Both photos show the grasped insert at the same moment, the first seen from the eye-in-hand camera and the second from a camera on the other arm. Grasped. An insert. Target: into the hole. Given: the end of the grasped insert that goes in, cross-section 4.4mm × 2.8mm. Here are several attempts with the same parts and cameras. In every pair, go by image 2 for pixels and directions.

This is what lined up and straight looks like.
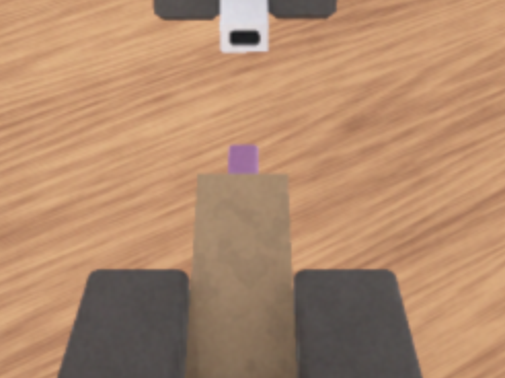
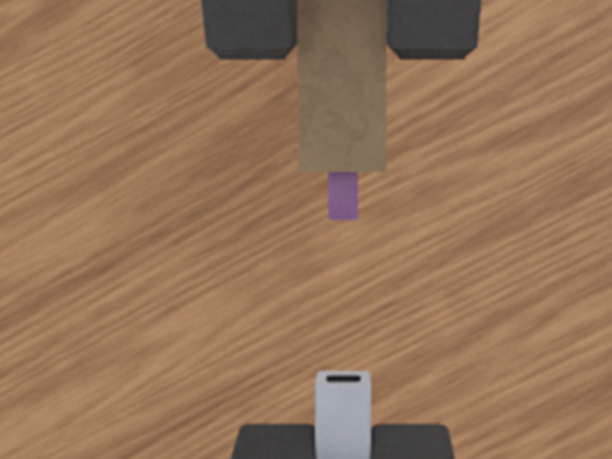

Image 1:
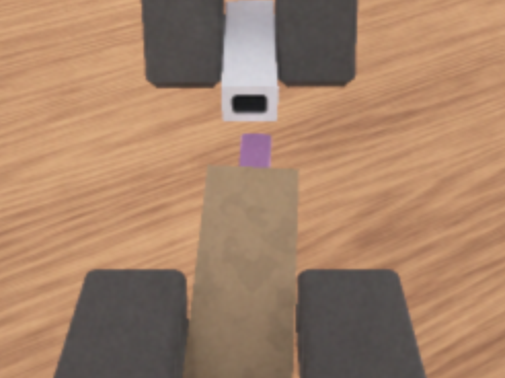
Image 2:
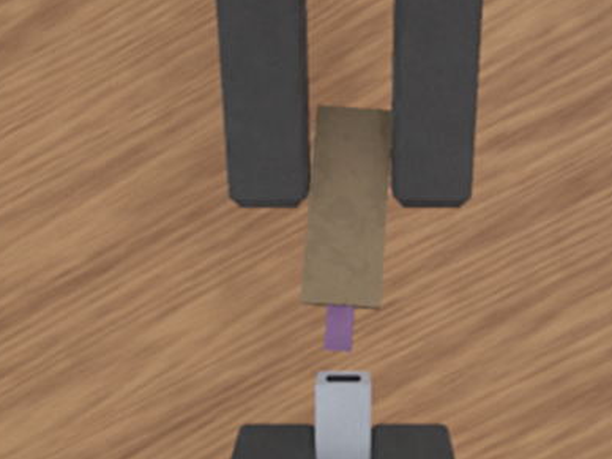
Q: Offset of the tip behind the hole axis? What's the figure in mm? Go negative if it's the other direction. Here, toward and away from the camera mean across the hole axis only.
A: +3.9
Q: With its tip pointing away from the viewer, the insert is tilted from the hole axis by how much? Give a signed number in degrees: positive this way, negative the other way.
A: -16
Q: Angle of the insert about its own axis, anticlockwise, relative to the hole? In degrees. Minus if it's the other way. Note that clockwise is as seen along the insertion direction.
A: 0

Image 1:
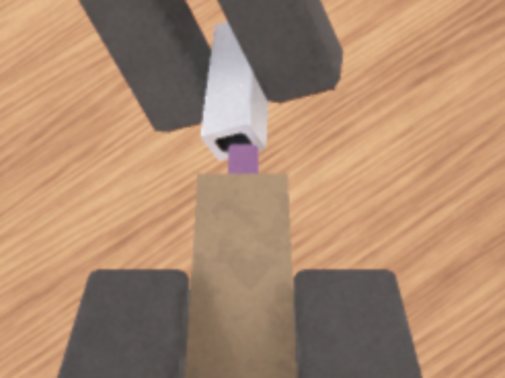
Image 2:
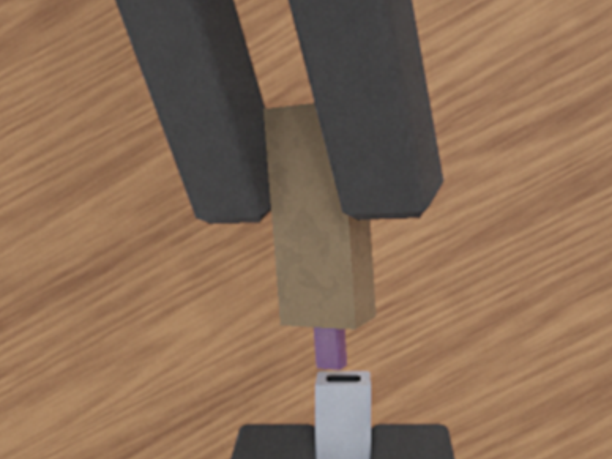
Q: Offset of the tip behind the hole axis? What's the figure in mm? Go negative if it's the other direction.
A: +0.2
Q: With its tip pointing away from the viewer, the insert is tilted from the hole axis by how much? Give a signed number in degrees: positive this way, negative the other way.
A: 0
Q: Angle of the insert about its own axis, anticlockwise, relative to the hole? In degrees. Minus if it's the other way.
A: -24

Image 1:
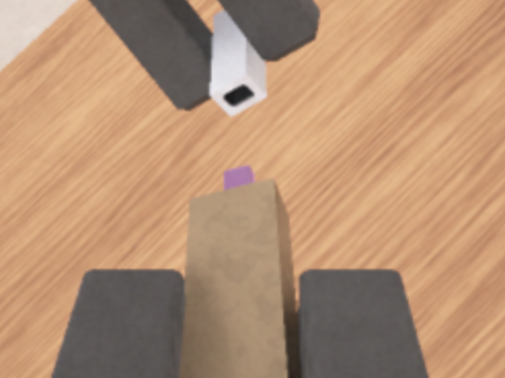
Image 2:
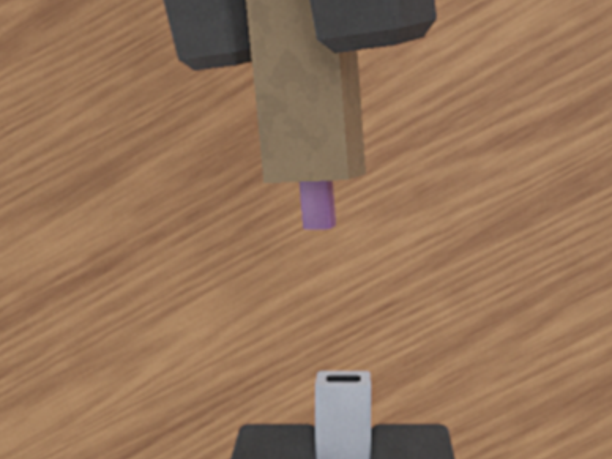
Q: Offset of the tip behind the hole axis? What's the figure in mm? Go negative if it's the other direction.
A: -3.9
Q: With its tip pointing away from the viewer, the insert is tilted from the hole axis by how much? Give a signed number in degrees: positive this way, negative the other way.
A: +4
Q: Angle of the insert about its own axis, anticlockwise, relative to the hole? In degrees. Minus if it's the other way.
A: -19
